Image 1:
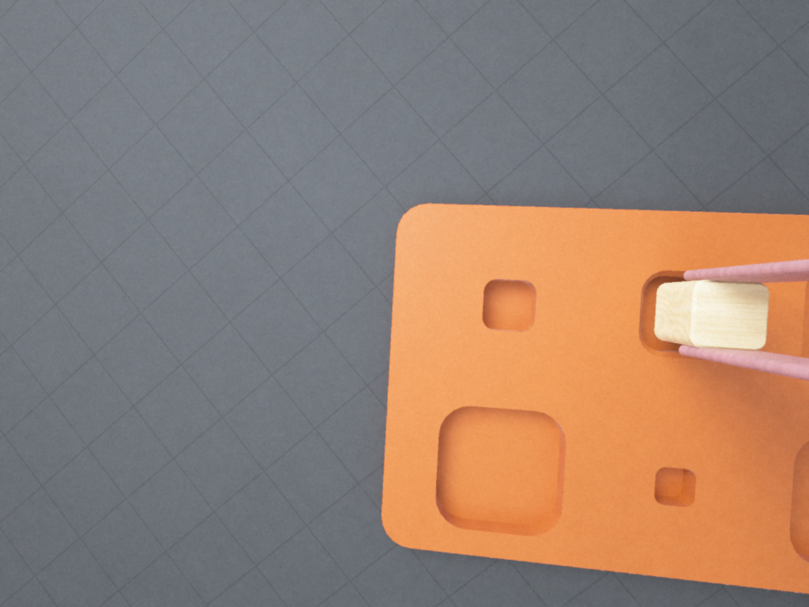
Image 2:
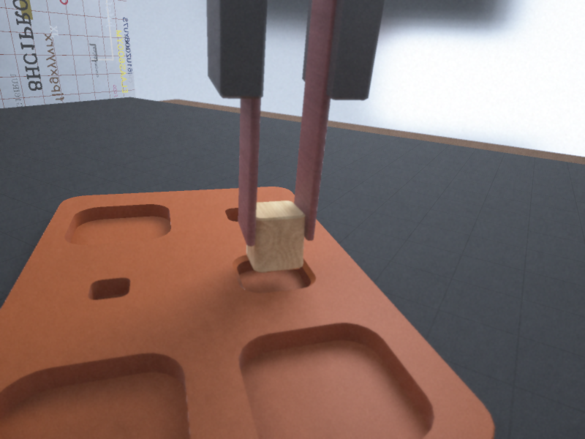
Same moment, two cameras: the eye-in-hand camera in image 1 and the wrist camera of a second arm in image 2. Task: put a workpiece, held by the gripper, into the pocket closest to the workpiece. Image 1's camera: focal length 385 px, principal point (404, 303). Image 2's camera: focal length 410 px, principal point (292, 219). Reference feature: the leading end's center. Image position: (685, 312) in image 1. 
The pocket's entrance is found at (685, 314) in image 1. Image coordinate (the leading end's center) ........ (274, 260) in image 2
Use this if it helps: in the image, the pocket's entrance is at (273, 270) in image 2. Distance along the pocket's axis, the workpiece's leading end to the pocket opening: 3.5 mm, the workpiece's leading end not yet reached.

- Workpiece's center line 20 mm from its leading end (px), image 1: (722, 314)
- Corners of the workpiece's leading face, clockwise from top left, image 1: (658, 284), (717, 287), (713, 341), (655, 337)
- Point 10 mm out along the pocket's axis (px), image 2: (274, 249)
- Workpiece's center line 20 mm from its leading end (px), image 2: (274, 217)
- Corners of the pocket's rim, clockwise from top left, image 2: (234, 257), (295, 251), (316, 283), (246, 292)
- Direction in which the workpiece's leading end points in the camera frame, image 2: [-0.03, 0.94, 0.35]
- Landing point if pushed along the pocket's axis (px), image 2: (273, 267)
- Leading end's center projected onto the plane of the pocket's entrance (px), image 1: (679, 312)

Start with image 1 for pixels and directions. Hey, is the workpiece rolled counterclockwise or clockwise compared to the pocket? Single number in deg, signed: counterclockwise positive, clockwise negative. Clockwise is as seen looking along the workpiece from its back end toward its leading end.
0.0

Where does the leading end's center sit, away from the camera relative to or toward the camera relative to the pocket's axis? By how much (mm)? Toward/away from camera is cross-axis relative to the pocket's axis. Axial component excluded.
Toward, 2.1 mm

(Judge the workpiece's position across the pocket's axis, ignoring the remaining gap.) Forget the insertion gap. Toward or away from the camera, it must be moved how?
Away from the camera

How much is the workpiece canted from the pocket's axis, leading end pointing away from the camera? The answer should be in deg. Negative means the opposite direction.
2.8
